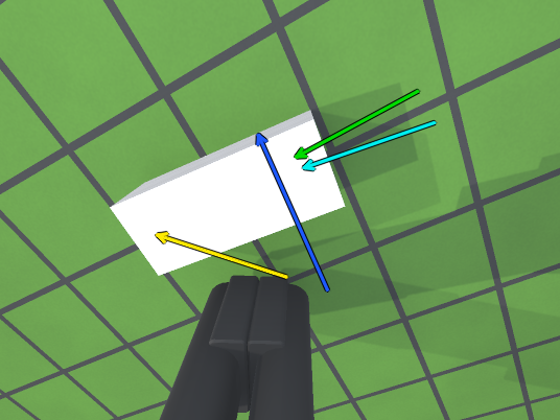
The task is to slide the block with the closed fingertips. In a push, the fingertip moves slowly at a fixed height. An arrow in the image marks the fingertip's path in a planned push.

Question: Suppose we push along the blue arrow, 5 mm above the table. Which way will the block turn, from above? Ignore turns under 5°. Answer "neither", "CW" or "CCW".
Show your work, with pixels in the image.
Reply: The push goes from (327, 290) to (258, 135).
In the image, it goes mostly up.
The center of mass is at (234, 193). Projected to the push's height, it's at (237, 187).
The push's line passes right of the center of mass.
Pushing up, right of the center of mass, turns it counterclockwise.
Answer: CCW
